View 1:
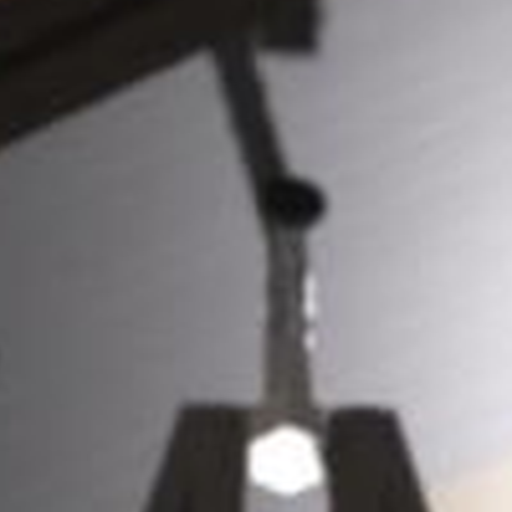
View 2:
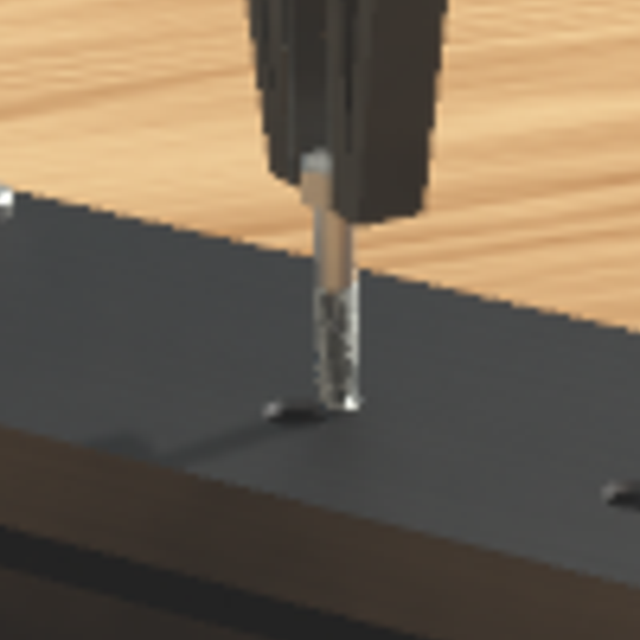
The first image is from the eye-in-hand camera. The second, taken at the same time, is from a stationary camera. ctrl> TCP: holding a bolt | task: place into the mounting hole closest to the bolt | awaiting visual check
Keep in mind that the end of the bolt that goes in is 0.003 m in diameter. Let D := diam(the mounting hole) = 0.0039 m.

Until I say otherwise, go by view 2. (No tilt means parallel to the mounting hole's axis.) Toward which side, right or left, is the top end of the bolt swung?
left
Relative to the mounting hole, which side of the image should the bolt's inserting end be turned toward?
Left
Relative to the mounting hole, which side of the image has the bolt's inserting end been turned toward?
Right
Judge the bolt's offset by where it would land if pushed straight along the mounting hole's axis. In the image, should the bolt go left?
Yes
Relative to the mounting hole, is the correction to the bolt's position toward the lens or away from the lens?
Toward the lens
